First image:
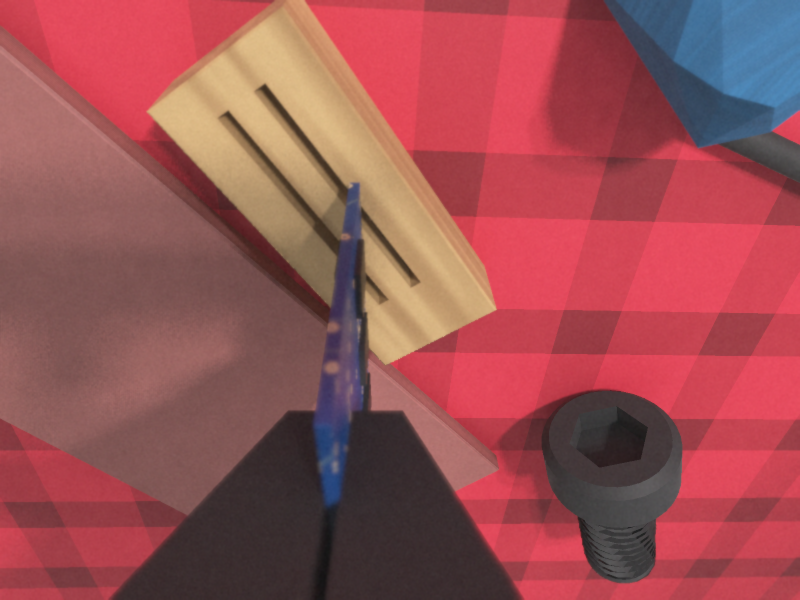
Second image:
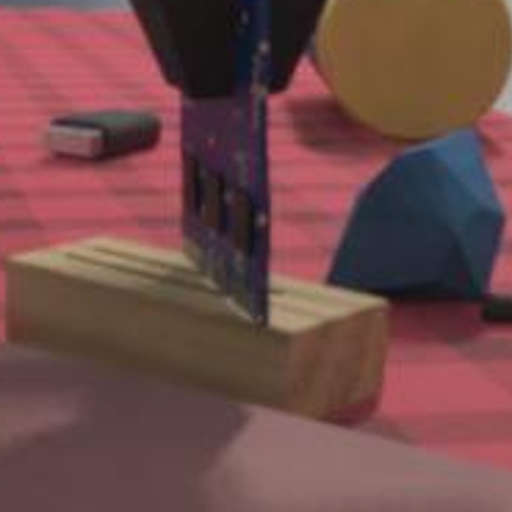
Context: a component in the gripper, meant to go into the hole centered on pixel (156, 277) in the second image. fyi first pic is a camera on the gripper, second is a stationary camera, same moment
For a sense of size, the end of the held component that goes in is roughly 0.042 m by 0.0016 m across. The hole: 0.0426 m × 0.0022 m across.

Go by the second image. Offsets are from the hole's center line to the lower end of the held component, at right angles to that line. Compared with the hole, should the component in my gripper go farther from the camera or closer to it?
It should go farther from the camera.
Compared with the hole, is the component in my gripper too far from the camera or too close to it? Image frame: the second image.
It's too close to the camera.
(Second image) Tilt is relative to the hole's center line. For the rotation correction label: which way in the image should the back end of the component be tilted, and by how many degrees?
Right, 2.2°
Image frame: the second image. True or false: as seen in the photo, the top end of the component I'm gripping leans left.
True
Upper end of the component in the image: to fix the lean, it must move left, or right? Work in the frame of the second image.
right
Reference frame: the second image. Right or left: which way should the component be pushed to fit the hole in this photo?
It should be pushed to the left.
